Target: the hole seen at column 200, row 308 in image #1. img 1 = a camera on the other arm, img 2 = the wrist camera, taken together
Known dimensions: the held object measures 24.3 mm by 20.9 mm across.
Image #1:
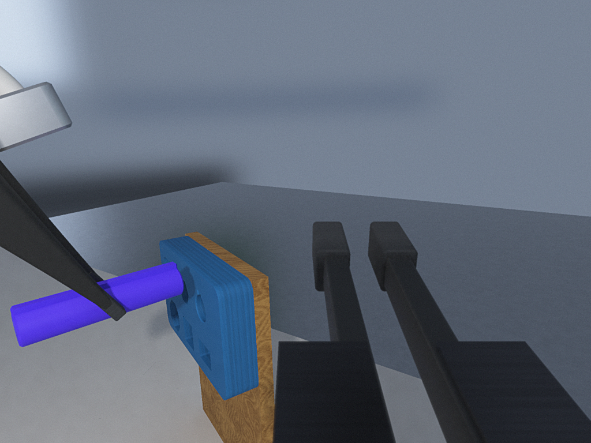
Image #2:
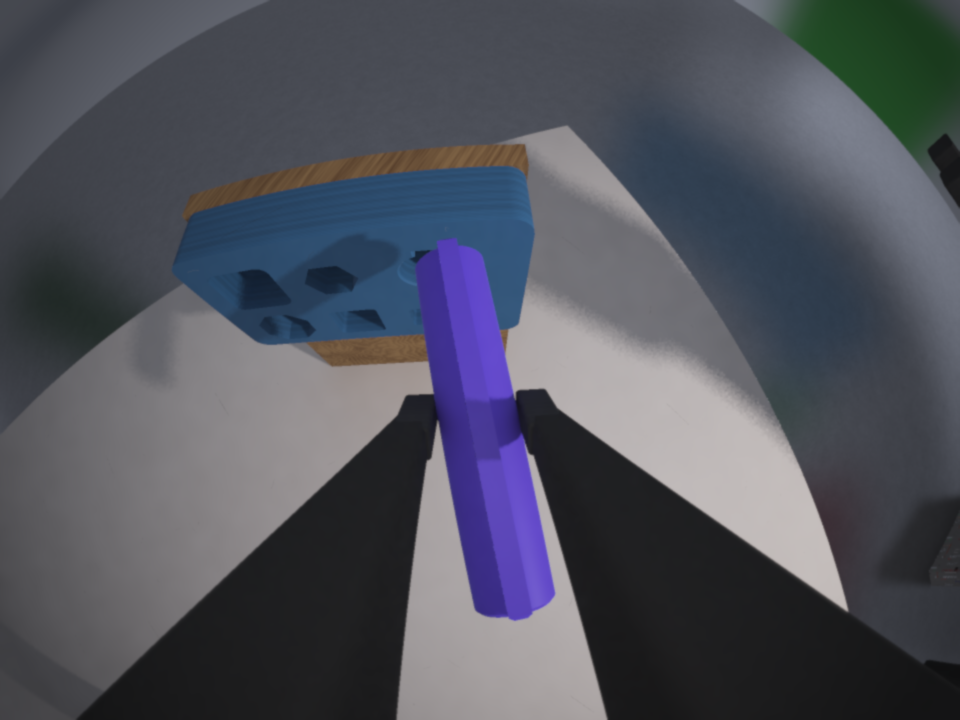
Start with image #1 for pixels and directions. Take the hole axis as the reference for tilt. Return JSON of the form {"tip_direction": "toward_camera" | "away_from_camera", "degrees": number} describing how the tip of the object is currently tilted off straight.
{"tip_direction": "away_from_camera", "degrees": 7}
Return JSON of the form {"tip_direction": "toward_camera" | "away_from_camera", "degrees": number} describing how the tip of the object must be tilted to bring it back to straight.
{"tip_direction": "toward_camera", "degrees": 7}
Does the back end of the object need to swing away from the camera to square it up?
Yes
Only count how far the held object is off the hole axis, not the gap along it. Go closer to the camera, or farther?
Farther.
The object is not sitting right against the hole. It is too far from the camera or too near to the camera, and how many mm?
Too near to the camera, by 23.8 mm.
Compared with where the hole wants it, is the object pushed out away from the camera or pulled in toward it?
Pulled in
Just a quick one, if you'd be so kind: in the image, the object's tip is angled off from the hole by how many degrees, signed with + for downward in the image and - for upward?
-4°
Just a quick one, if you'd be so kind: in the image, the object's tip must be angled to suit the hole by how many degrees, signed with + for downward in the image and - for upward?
+4°
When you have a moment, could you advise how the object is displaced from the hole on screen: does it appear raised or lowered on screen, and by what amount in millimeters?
Raised, 24.8 mm
